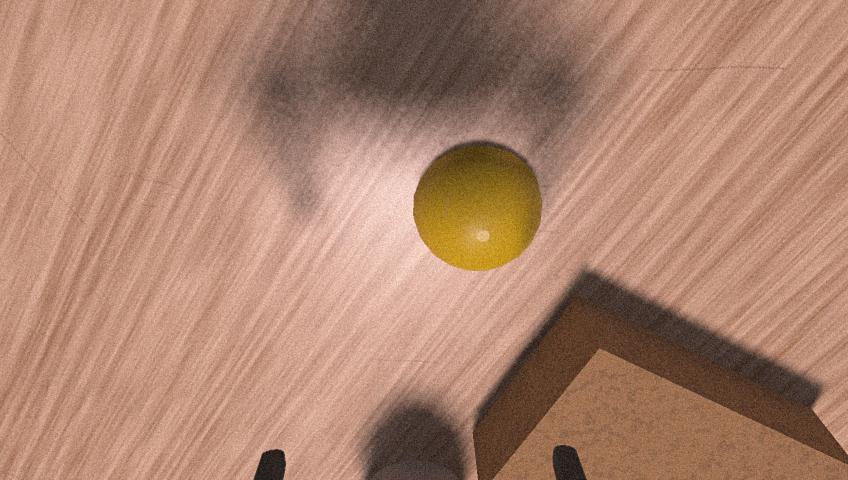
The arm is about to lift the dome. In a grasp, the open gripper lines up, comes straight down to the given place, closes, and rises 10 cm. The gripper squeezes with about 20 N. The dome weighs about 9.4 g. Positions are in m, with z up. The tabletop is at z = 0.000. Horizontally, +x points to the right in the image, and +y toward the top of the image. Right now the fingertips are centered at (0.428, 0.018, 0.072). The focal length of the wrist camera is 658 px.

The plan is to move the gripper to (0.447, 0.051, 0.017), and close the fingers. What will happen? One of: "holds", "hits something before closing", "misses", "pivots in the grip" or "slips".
slips

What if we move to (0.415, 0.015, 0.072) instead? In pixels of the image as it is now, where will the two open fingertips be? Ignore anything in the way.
(232, 470) and (497, 466)

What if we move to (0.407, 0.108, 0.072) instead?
(106, 57) and (475, 55)

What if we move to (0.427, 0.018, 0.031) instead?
(306, 351) and (522, 348)
